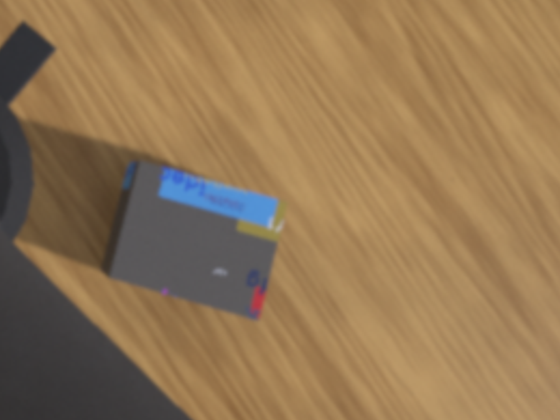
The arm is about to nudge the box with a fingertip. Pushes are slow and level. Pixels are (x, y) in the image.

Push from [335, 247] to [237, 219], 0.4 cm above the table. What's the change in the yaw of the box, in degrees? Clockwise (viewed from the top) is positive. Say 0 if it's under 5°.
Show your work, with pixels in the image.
In the image, it goes mostly left.
The center of mass is at [190, 237]. Projected to the push's height, it's at [185, 236].
The push's line passes above the center of mass.
Pushing left, above the center of mass, turns it counterclockwise.
Answer: -13
